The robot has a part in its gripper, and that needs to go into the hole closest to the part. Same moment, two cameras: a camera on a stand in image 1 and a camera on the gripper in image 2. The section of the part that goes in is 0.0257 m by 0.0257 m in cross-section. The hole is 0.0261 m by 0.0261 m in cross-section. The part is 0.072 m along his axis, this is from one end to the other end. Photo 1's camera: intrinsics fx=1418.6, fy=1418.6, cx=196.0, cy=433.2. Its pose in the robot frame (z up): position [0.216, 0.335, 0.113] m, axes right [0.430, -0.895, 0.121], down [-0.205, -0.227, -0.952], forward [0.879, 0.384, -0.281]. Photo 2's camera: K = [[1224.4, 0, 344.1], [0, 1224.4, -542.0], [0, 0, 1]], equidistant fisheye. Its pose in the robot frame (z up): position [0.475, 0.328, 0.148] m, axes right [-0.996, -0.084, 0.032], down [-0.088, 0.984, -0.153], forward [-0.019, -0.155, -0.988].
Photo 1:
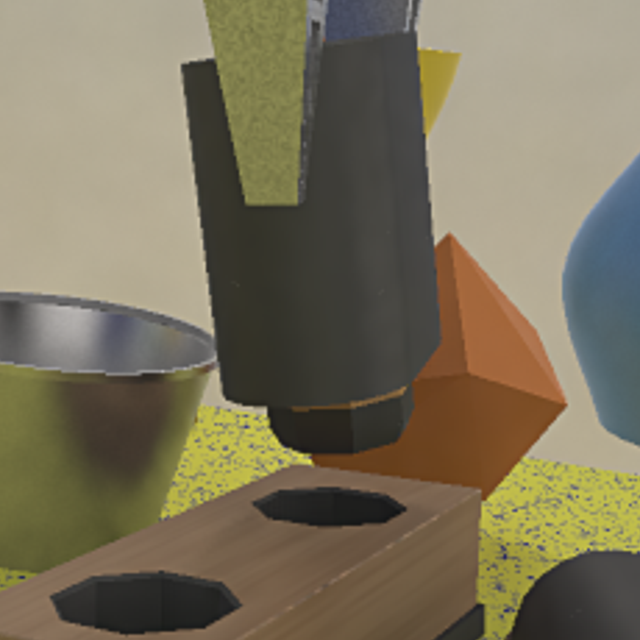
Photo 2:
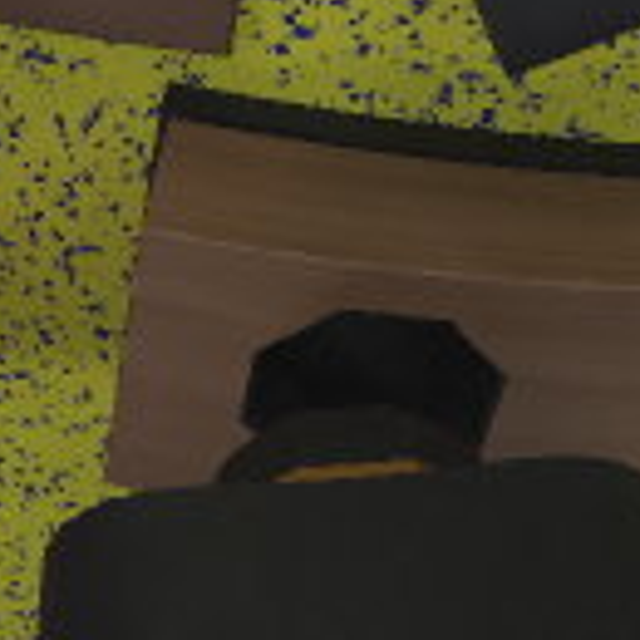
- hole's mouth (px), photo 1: (329, 506)
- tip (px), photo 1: (343, 436)
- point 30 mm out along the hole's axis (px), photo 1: (332, 349)
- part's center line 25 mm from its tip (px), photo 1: (330, 307)
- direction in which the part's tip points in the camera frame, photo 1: [0.13, 0.96, 0.27]
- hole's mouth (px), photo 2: (372, 403)
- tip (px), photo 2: (344, 471)
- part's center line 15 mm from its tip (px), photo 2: (362, 583)
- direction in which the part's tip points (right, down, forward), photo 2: [-0.10, -0.08, 0.99]
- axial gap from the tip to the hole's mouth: 13 mm
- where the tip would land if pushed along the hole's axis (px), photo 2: (344, 393)
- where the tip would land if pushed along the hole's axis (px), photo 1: (341, 502)
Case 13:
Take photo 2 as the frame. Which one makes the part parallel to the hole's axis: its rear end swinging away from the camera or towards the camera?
towards
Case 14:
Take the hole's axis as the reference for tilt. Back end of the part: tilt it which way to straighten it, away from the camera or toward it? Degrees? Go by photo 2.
Toward the camera, 5.9°
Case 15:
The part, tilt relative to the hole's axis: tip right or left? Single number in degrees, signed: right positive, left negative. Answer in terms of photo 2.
-5.5
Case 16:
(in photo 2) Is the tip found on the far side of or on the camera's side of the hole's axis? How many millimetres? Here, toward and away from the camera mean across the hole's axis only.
2 mm to the camera's side
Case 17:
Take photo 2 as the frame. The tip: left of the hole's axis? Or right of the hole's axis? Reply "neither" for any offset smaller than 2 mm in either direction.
left
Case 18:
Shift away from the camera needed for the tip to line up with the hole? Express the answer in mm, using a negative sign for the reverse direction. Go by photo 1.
-3
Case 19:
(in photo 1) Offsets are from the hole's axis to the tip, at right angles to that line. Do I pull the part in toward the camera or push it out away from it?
Pull it in toward the camera, 3 mm.
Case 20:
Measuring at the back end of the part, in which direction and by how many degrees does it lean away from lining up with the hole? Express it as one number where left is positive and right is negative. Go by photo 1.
+7.0°
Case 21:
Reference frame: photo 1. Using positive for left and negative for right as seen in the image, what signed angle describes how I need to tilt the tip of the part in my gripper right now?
7.0°
